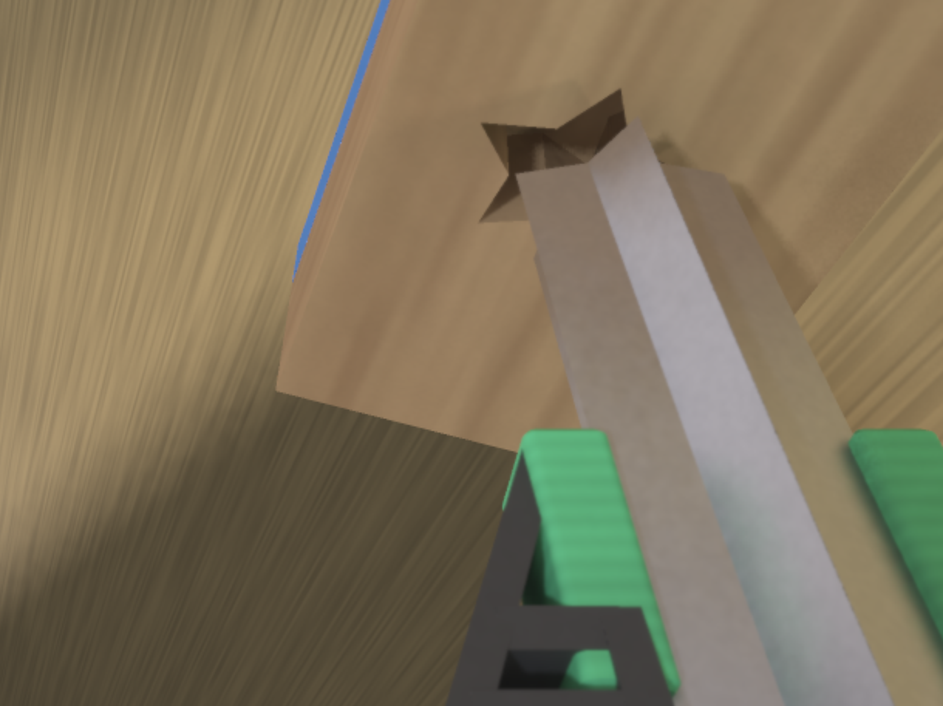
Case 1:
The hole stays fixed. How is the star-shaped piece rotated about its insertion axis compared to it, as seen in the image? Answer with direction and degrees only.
counterclockwise 10.9 degrees

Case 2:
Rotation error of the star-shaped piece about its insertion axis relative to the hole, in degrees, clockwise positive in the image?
-10.9

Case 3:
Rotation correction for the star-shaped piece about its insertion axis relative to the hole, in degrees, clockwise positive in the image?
+10.9

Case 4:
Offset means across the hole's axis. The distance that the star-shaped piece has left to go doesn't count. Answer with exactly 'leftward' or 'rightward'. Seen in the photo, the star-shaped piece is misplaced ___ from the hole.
rightward

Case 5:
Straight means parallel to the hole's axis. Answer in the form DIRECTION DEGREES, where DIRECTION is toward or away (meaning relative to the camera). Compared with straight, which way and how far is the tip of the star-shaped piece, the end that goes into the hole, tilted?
toward 4.3

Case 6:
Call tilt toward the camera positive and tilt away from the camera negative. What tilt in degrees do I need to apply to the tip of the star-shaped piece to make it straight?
-4.3°

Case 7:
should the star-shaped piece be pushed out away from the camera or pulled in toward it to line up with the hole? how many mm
pushed out away from the camera, 2.4 mm

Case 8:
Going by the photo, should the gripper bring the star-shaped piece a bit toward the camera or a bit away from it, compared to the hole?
A bit away from the camera, 2.4 mm.

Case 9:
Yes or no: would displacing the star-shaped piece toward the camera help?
No

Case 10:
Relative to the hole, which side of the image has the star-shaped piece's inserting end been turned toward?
Left

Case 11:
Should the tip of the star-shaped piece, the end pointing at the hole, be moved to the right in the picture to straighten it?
Yes

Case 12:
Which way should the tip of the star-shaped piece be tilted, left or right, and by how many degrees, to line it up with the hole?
Right, 8.3 degrees
